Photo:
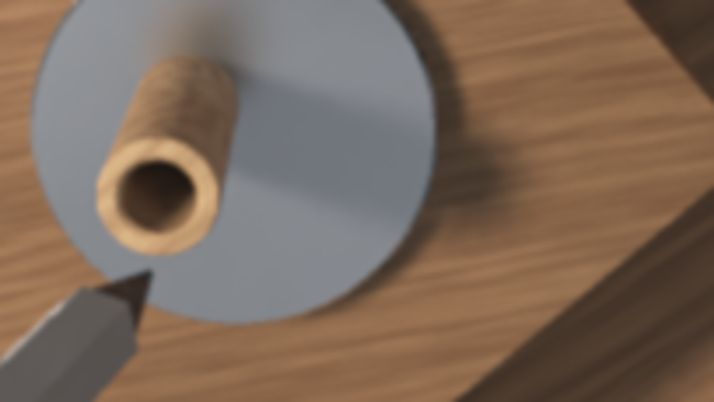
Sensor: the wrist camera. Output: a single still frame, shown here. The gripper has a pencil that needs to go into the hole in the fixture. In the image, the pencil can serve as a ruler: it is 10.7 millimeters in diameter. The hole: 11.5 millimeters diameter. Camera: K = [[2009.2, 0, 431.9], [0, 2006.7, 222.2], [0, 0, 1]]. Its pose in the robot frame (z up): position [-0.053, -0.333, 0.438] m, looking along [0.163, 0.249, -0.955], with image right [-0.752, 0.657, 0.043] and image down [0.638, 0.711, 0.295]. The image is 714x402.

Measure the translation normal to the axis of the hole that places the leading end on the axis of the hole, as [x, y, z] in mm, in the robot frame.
[8.6, 3.3, 0.0]
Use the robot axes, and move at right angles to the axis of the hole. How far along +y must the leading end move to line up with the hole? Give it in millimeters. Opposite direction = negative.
+3
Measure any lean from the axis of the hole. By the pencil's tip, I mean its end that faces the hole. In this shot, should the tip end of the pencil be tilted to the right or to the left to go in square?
It should be tilted to the left.
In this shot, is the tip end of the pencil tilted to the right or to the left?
It's tilted to the right.
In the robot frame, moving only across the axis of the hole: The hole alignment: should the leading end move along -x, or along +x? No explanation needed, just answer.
+x
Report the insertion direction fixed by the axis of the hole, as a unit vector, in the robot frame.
[0.00, 0.00, -1.00]
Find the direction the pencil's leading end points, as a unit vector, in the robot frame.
[-0.15, 0.14, -0.98]
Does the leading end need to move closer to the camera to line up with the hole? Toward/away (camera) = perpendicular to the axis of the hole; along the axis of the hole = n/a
no
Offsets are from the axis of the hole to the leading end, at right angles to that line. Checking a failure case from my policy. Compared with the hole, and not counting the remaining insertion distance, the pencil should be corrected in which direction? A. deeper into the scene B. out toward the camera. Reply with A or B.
A
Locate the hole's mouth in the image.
(158, 198)
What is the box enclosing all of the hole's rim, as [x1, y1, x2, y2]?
[119, 160, 197, 235]
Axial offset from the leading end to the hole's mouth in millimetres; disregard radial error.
59 mm
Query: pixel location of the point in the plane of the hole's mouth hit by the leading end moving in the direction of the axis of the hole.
(186, 144)
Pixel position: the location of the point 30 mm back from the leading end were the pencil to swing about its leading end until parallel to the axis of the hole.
(122, 366)
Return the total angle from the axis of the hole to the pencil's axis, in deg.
12°
